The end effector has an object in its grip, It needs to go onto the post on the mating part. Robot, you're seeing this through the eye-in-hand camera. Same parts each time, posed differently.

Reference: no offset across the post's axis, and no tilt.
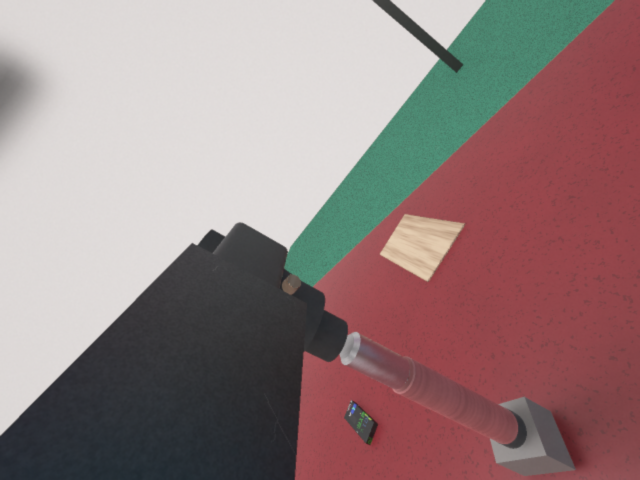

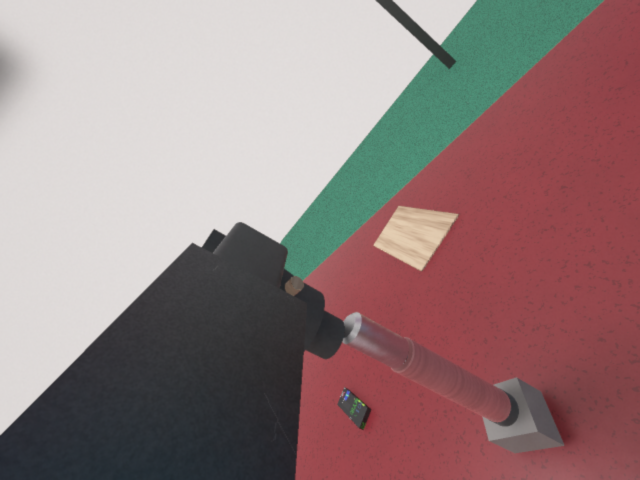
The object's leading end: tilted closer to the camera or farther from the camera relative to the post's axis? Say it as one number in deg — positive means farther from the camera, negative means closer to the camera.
3
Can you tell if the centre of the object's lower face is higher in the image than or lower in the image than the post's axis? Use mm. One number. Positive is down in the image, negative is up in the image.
8.3
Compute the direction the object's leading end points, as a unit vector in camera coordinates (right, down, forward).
[0.80, 0.51, 0.31]

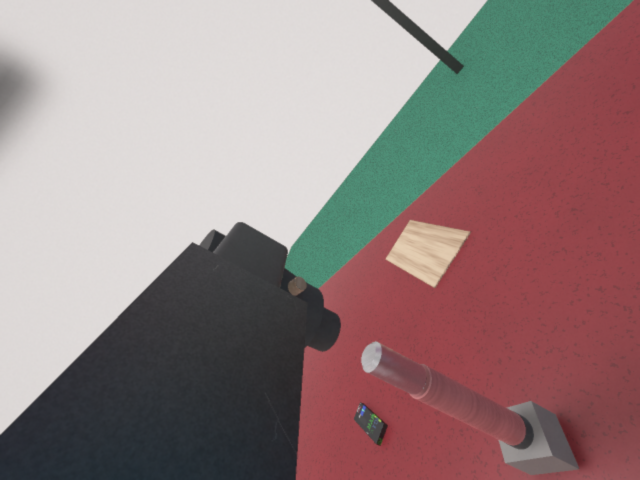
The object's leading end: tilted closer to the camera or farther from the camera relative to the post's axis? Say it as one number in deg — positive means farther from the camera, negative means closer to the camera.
13
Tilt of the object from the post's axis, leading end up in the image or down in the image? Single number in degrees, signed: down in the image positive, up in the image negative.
-2
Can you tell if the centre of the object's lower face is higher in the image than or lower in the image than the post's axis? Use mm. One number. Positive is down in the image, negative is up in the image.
-1.1
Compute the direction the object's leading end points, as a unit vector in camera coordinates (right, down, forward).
[0.76, 0.49, 0.43]

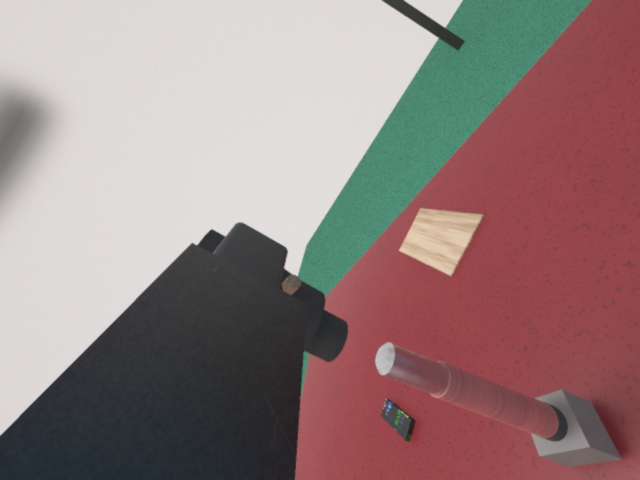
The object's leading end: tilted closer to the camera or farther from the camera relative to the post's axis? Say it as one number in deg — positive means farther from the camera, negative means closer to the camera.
4
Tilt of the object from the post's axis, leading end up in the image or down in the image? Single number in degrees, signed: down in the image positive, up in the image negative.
5
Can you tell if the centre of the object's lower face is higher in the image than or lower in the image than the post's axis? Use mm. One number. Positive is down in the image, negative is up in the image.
0.7
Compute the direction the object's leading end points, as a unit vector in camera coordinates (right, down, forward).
[0.84, 0.50, 0.22]

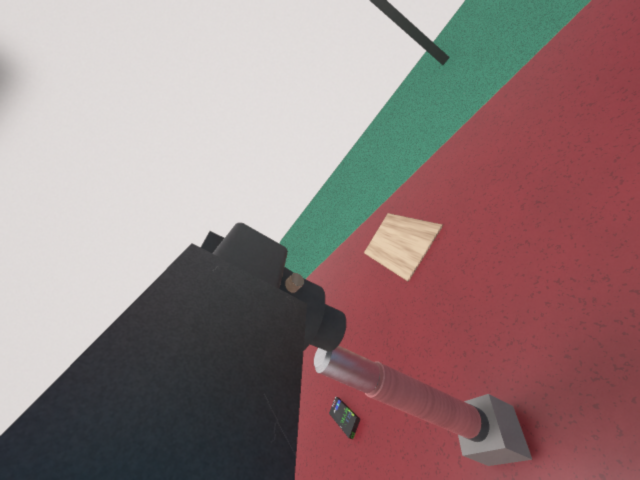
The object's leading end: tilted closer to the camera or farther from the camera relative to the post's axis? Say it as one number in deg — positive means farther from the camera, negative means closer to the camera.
4
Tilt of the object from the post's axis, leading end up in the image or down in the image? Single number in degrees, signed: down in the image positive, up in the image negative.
-3
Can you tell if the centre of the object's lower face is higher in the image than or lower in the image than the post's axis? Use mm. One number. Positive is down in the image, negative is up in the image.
-12.8
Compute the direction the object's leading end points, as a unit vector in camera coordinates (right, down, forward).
[0.82, 0.45, 0.35]

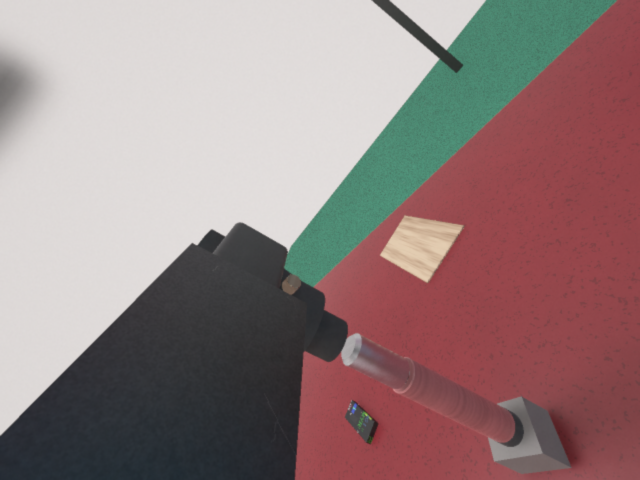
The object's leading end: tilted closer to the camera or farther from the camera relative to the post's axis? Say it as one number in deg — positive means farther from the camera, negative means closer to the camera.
0
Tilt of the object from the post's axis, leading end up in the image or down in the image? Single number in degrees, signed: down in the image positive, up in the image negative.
0
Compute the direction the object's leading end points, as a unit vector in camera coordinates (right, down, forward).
[0.84, 0.50, 0.22]

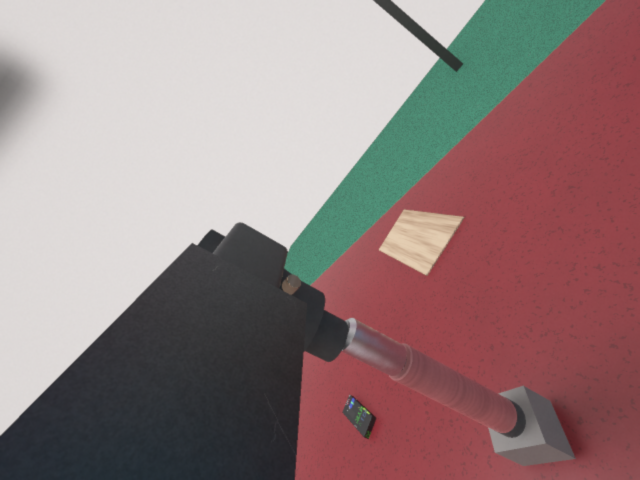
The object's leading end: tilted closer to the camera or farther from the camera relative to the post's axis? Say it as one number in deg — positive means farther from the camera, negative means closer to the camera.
0
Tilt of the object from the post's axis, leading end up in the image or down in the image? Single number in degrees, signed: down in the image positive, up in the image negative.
0
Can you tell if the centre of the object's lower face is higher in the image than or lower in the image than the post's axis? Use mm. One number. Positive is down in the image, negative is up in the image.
4.7
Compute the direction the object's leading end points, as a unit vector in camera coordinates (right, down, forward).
[0.84, 0.50, 0.22]

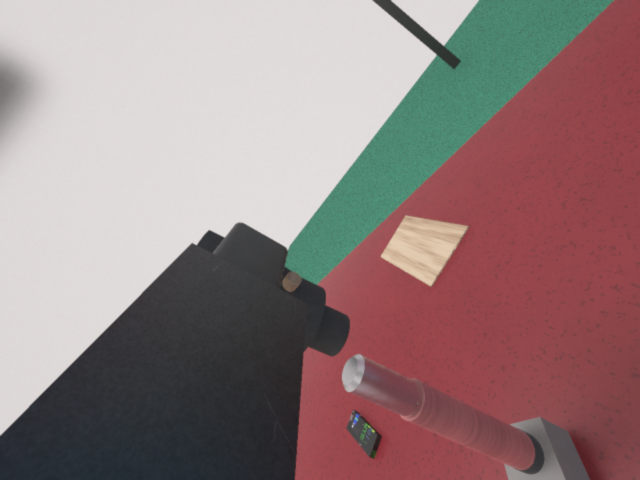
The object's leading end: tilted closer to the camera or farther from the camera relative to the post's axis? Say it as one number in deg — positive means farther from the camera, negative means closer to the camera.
0
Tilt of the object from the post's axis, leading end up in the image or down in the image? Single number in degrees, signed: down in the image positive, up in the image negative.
-2
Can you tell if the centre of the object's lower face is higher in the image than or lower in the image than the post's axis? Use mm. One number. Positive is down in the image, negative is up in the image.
-11.3
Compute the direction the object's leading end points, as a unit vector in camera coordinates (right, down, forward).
[0.86, 0.46, 0.24]
